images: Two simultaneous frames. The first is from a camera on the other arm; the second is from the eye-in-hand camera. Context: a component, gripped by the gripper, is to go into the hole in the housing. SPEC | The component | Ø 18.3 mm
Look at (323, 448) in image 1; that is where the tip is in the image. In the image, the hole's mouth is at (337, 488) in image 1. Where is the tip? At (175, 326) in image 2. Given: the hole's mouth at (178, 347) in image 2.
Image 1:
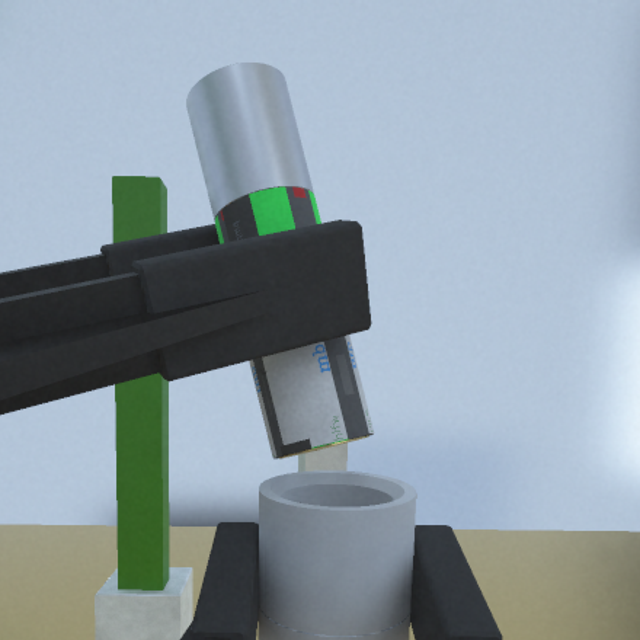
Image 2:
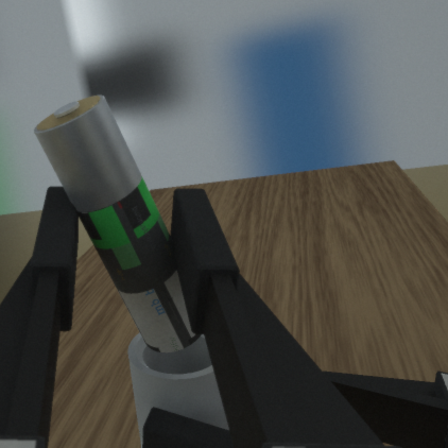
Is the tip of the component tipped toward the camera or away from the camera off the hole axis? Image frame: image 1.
toward
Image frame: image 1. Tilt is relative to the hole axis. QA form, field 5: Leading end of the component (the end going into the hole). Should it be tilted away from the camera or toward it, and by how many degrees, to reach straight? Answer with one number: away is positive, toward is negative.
12°
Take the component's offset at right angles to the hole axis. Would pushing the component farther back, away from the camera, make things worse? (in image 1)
No
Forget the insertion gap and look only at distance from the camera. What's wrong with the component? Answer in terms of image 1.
Too close to the camera.
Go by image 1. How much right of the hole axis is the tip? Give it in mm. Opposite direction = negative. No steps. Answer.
-2.5
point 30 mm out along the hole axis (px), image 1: (341, 317)
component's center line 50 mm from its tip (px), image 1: (256, 174)
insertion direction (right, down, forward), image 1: [-0.01, 0.98, 0.20]
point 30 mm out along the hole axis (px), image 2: (165, 242)
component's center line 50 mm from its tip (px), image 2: (95, 167)
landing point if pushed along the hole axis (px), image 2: (178, 352)
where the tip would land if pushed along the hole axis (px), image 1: (323, 489)
